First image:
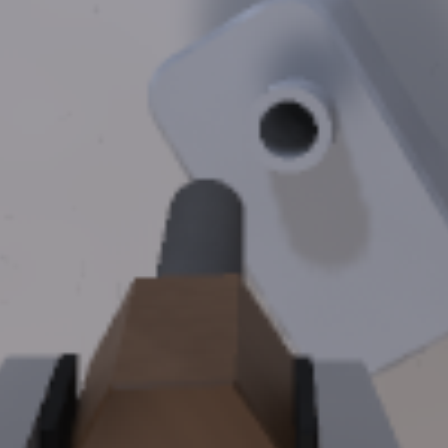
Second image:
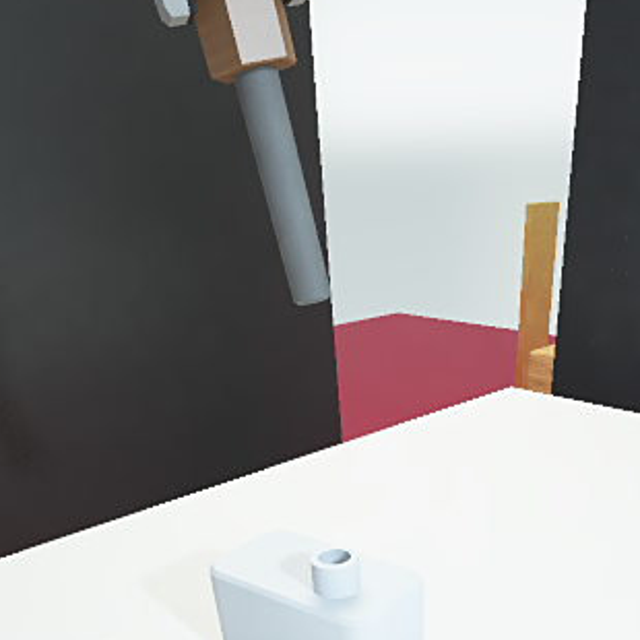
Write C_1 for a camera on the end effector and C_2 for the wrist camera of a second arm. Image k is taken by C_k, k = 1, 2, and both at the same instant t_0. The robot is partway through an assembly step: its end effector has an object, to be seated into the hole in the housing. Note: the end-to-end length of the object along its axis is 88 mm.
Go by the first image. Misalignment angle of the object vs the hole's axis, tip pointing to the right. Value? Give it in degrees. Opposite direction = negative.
-9
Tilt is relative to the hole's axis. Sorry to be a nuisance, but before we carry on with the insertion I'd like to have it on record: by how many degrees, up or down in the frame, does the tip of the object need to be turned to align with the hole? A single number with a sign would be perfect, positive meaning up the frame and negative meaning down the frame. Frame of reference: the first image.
-4°
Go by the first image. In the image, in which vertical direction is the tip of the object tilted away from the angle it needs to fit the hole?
Up
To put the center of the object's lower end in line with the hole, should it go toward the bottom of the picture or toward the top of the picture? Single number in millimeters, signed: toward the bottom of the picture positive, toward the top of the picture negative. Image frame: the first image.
+2
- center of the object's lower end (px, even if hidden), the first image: (206, 213)
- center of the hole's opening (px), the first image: (288, 130)
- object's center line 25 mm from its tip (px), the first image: (201, 267)
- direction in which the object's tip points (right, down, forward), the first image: [-0.01, -0.22, 0.98]
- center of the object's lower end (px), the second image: (313, 301)
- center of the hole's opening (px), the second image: (334, 556)
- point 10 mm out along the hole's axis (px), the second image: (332, 533)
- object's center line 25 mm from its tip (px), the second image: (290, 208)
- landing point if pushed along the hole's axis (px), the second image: (336, 559)
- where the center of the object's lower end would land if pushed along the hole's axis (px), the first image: (288, 120)
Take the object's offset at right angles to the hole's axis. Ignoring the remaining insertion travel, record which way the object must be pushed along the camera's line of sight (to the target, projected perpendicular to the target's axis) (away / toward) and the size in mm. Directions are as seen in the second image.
Away, 2 mm
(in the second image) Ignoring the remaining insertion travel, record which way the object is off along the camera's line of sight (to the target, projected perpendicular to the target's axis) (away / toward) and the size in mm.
Toward, 2 mm
